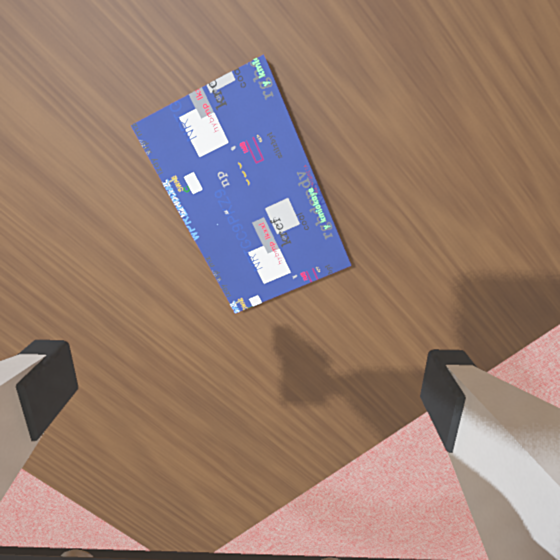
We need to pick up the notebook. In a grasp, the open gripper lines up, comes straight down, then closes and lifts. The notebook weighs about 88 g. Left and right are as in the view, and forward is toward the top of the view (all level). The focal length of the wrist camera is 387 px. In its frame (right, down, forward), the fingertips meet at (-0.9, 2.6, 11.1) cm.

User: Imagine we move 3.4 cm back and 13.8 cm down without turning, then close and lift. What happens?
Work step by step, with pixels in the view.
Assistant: Open fingertips: (193, 287) and (346, 291)
Their height above the table: 0.7 cm
Way in: clear.
The fingers overlap it by 0.4 cm from their tips.
They meet a corner or a slope.
That's too steep for friction to hold.
Answer: It slips out as the fingers close.

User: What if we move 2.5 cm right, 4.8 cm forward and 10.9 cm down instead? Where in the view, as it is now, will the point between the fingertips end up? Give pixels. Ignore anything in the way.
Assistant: (316, 162)

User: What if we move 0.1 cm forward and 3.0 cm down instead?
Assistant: (256, 318)

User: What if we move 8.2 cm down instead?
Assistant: (264, 270)

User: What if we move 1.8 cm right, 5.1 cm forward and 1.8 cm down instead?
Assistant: (312, 179)

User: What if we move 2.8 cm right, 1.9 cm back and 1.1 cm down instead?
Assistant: (336, 398)

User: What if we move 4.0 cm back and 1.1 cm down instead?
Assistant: (254, 447)

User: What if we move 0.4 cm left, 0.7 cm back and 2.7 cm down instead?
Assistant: (244, 343)

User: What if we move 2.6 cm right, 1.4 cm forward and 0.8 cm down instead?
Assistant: (339, 313)
